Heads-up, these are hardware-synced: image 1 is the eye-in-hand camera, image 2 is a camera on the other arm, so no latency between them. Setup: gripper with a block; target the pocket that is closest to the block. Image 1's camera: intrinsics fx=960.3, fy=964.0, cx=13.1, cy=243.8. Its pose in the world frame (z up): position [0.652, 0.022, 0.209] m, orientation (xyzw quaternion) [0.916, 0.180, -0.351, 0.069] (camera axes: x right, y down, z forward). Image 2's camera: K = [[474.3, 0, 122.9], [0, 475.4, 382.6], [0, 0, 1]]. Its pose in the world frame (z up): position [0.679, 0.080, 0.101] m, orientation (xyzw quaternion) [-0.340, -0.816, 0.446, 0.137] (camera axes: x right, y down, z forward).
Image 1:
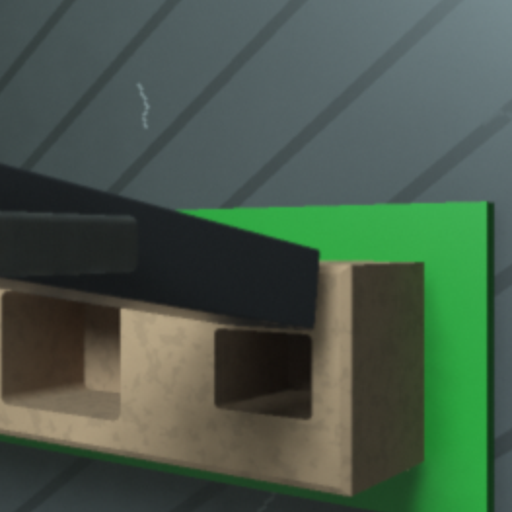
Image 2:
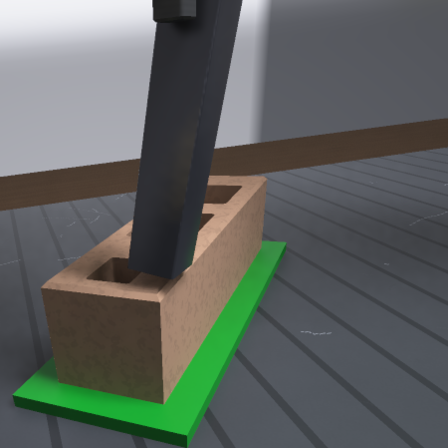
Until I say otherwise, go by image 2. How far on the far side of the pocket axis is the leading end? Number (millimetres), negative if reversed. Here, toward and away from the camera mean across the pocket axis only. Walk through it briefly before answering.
Image 2: leading end at [160, 266], pocket at [120, 269]
Image 1: leading end at [270, 288], pocket at [261, 372]
Let g be the gap along the axis, d the offset away from image 2's camera, and s the offset to the right in image 2
s ≈ 12.9 mm
In image 2 it looks -0.1 mm out along the axis: 0.93 g + 0.36 d - 0.02 s = -0.1
In image 1 it looks -5.3 mm out along the axis: 0.47 g + 0.87 d + 0.14 s = -5.3
Solving: g = 4.2 mm, d = -10.4 mm
Answer: -10.4
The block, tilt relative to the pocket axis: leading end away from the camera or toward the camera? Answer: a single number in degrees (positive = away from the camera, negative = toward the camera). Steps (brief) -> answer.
If it were straight, the block would be seen about 69° from end-on
It's seen about 73° from end-on
Its back end leans 73 - 69 = 4° away from the camera, so its leading end points toward the camera
Answer: -4
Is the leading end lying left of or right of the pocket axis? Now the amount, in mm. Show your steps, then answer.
Leading end at [160, 266], pocket at [120, 269]
Gap along the axis ≈ 4.0 mm
Pushed straight in, it lands at [161, 278]
Its miss has a component of 40.7 px right
Scale that way ≈ 3.16 px/mm
Offset = 40.7 / 3.16 = 12.9 mm
Answer: 12.9 mm right
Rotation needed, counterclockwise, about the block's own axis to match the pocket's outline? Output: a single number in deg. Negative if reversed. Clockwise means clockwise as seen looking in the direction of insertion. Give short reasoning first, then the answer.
Across its leading end, its midline runs from [139, 260] to [183, 271]
Matched to the pocket, that would run from [139, 260] to [183, 271]
So it's rolled about 0°
Answer: 0
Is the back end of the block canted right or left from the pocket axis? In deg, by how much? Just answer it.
11° right
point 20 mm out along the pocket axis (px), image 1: [206, 384]
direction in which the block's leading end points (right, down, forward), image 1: [0.75, 0.15, 0.64]
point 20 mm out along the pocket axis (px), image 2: [114, 206]
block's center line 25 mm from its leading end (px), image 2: [174, 177]
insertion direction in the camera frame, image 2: [0.08, 0.82, 0.56]
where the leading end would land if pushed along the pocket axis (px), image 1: [281, 287]
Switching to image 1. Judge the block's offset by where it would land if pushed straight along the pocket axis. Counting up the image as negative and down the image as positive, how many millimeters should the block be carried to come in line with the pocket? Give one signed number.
+15.0 mm
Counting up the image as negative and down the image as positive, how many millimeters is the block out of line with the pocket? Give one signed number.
-15.0 mm
